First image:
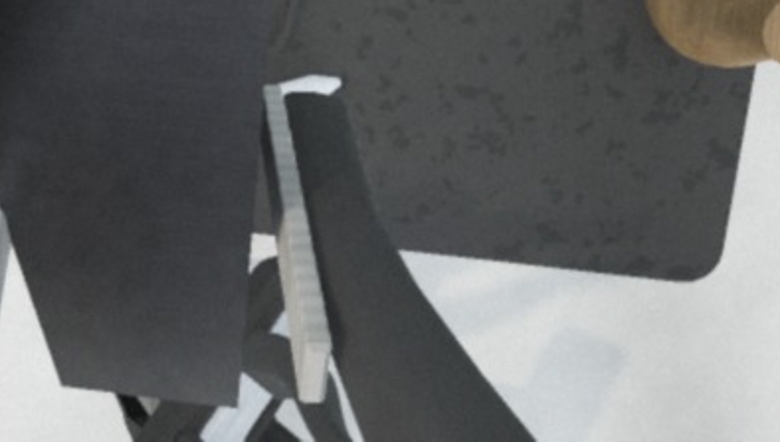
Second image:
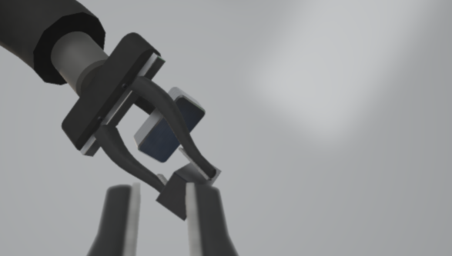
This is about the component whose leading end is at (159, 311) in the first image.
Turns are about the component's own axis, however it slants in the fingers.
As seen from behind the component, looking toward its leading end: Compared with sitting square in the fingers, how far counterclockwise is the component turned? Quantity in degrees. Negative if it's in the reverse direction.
-7

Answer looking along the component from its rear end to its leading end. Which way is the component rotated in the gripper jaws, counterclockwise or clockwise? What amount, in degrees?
7° clockwise
